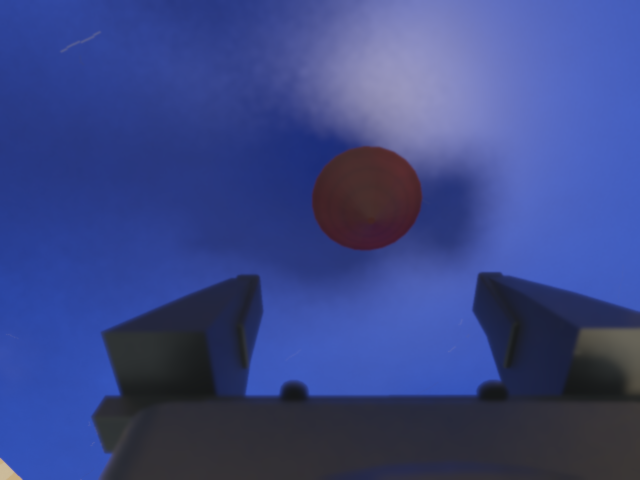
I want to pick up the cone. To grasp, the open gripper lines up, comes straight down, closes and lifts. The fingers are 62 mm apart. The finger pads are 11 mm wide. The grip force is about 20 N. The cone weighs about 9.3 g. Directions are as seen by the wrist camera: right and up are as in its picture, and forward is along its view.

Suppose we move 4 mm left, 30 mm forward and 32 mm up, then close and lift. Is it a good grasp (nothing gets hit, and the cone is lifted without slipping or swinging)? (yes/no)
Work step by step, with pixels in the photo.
Open fingertips: (262, 195) and (430, 192)
Their height above the table: 8 mm
Way in: clear.
The fingers overlap it by 12 mm from their tips.
They meet a corner or a slope.
That's too steep for friction to hold.
Answer: no

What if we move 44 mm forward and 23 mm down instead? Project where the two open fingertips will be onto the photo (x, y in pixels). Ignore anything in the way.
(277, 337) and (432, 336)
